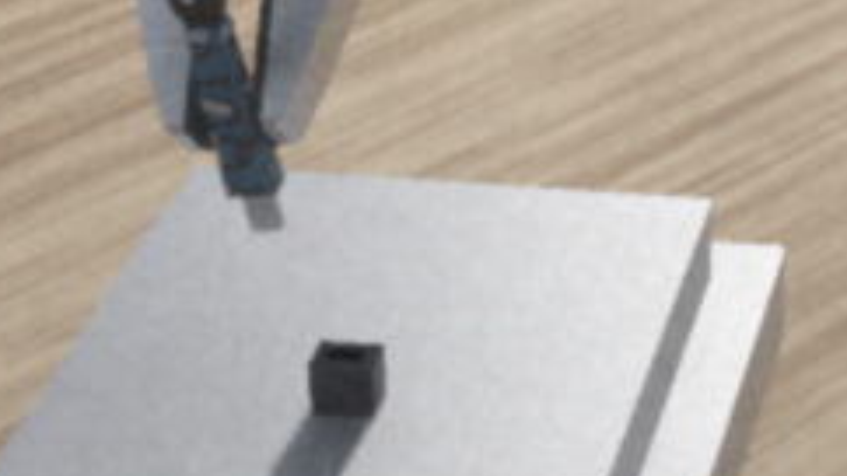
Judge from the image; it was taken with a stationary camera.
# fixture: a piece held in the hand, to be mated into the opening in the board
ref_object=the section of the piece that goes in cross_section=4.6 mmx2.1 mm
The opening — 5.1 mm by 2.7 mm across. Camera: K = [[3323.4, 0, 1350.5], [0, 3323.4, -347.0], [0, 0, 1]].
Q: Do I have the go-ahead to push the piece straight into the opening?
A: Not yet. Tilt the piece's rear end 10° to the right and 2° further from the camera, pivoting on its leading end. Move the piece 8.7 mm to the right and 9.8 mm nearer to the camera. Then guide it straight in.
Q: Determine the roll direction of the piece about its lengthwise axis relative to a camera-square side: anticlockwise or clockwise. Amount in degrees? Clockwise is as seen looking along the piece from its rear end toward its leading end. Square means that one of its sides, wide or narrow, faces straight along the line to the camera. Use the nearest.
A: Hard to tell from this view: somewhere between 49° clockwise and 8° clockwise. I'd look again from closer, or from another side.
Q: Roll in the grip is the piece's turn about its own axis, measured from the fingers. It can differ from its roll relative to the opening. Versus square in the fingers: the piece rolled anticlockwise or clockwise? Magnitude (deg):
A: Unclear from this view: probably between 35° clockwise and 6° anticlockwise. A closer look or another angle would help.
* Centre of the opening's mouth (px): (346, 355)
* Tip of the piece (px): (268, 227)
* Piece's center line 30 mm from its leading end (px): (210, 36)
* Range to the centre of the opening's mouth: 46.1 cm
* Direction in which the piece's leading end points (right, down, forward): [0.09, 0.88, 0.46]
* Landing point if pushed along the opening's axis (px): (274, 321)
